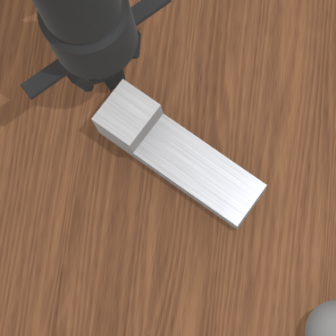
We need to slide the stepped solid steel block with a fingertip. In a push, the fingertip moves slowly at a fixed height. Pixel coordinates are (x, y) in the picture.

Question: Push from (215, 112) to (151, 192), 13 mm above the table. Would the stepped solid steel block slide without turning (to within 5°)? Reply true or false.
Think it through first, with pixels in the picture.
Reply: In the picture, it goes mostly down.
The center of mass is at (167, 147).
The push's line passes right of the center of mass.
Pushing down, right of the center of mass, turns it clockwise.
Answer: false
